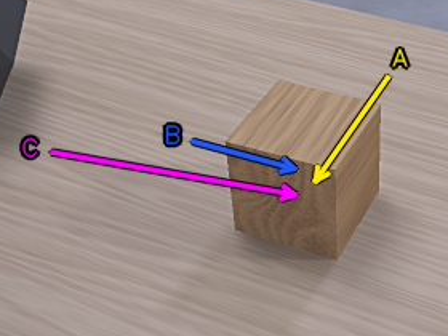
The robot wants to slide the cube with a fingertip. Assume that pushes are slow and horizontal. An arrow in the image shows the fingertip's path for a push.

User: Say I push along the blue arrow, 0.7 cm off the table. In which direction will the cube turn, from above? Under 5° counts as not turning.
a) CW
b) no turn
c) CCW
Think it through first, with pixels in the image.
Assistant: The push goes from (193, 141) to (294, 168).
In the image, it goes mostly right.
The center of mass is at (306, 167). Projected to the push's height, it's at (307, 190).
The push's line passes above the center of mass.
Pushing right, above the center of mass, turns it clockwise.
Answer: a
